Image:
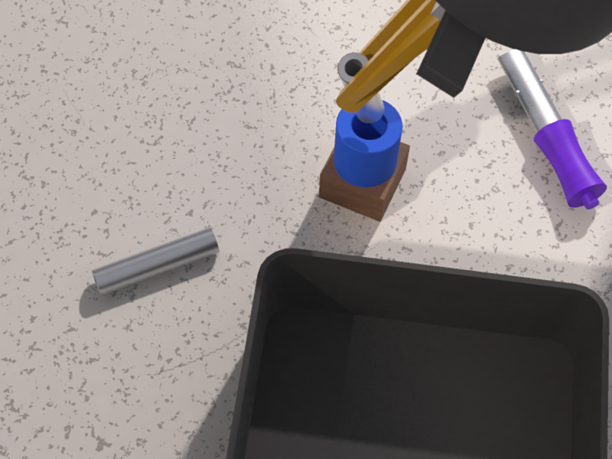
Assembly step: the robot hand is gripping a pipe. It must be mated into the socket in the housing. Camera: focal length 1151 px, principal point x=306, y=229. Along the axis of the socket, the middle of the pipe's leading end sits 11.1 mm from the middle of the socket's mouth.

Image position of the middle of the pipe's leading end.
x=369, y=109

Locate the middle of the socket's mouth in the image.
x=369, y=124

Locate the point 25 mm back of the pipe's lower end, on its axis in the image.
x=362, y=91

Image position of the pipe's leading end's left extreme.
x=355, y=108

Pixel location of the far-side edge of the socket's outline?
x=371, y=109

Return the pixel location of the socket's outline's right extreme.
x=387, y=126

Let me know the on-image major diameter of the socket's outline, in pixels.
36

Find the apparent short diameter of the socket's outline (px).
30

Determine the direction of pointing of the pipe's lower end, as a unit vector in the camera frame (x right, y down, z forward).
[0.16, 0.18, 0.97]

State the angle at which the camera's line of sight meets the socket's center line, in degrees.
33

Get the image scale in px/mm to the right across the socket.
2.4

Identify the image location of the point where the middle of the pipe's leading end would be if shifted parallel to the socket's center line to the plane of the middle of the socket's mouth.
x=368, y=123

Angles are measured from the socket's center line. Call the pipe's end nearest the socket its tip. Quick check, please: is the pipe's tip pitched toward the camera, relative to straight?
No

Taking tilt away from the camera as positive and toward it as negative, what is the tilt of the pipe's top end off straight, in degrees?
-18°

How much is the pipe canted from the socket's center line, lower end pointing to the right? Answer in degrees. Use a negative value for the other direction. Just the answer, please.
8

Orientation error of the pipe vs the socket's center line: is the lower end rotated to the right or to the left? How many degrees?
8° right

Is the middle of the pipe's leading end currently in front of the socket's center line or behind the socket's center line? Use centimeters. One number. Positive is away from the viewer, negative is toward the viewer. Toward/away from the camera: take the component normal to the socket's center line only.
0.02
